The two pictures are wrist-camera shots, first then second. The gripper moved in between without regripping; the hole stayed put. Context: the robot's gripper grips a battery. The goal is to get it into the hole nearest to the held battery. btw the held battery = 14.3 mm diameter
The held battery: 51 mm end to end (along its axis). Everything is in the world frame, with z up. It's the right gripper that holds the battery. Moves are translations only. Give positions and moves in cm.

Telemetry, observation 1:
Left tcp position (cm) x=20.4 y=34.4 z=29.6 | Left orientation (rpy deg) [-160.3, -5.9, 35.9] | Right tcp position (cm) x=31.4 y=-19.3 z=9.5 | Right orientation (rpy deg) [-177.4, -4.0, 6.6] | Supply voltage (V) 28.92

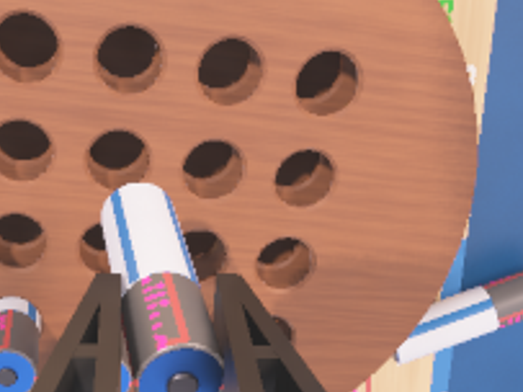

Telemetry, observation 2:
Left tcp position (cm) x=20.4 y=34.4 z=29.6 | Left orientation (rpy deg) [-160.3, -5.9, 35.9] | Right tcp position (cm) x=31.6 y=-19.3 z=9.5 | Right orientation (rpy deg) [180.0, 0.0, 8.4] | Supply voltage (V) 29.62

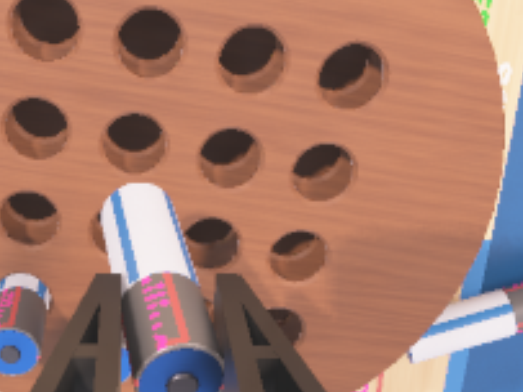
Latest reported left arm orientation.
[-160.3, -5.9, 35.9]
